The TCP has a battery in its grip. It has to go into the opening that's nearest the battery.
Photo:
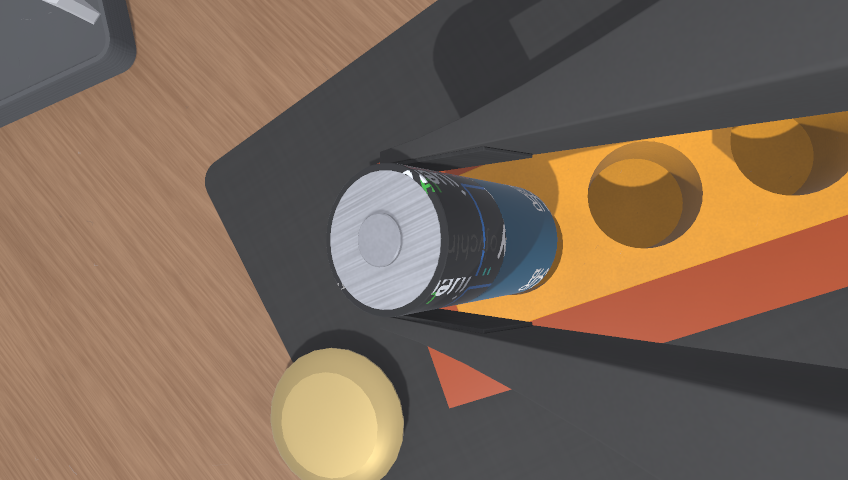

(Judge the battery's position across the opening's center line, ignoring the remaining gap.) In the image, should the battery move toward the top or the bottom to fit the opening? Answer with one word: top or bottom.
bottom
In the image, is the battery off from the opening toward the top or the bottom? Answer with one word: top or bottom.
top
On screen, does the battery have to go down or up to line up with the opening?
Down
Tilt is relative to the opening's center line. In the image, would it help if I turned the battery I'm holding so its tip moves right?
No
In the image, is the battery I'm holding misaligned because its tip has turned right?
Yes
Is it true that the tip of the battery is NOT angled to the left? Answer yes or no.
yes
